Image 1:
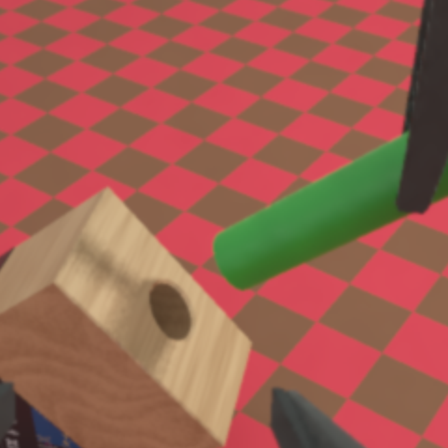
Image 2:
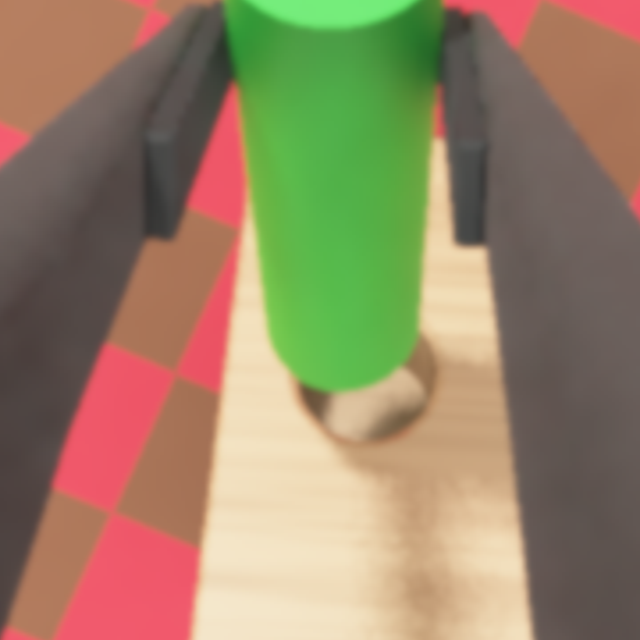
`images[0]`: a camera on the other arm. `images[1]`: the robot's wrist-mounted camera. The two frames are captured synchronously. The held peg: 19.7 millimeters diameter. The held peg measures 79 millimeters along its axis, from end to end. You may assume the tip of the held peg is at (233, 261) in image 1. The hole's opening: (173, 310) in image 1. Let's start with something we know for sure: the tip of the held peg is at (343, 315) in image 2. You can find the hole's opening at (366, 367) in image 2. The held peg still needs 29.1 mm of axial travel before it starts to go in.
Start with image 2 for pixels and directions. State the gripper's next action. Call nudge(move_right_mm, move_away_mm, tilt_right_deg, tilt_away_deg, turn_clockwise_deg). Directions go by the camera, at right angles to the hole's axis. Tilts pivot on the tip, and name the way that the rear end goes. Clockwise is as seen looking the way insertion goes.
nudge(3.0, 4.9, 0, 0, 0)
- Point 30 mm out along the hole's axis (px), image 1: (244, 276)
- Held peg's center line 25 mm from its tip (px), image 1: (301, 227)
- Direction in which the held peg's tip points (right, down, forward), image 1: [-0.72, 0.33, 0.61]
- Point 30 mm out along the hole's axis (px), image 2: (366, 276)
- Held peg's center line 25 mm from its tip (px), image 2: (340, 223)
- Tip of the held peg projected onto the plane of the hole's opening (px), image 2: (345, 401)
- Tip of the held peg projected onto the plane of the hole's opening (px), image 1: (165, 294)
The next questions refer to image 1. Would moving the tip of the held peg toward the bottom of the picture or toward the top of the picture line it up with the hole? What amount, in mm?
Down, 5.7 mm
